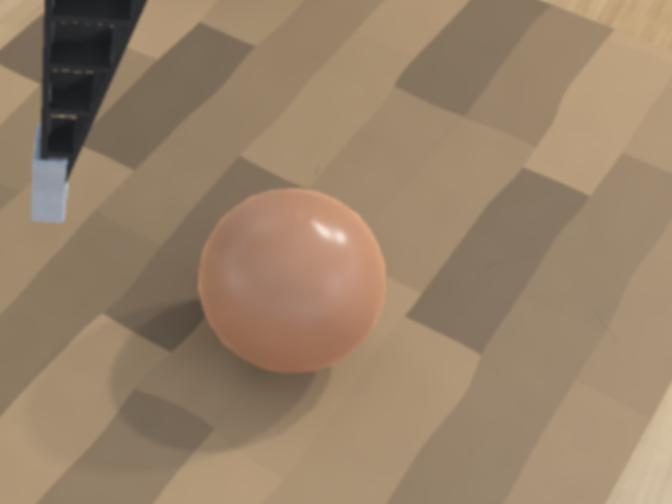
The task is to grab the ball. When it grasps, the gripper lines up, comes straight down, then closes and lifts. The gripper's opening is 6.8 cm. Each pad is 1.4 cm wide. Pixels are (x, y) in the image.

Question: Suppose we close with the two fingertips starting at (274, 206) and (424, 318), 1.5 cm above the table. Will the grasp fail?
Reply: Yes.
